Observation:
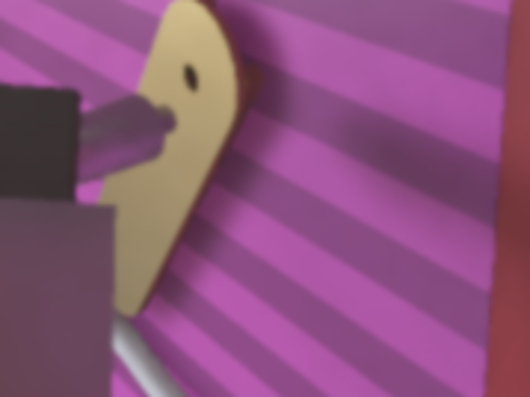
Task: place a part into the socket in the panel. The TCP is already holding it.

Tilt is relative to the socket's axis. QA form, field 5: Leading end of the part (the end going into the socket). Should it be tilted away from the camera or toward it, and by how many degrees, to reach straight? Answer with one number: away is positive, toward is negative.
-11°

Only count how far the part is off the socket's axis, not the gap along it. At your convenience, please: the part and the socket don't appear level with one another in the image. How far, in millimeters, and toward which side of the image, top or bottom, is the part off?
Toward the bottom, 5 mm

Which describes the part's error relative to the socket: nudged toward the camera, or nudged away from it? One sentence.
It's nudged toward the camera.

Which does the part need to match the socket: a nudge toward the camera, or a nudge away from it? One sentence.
It needs a nudge away from the camera.
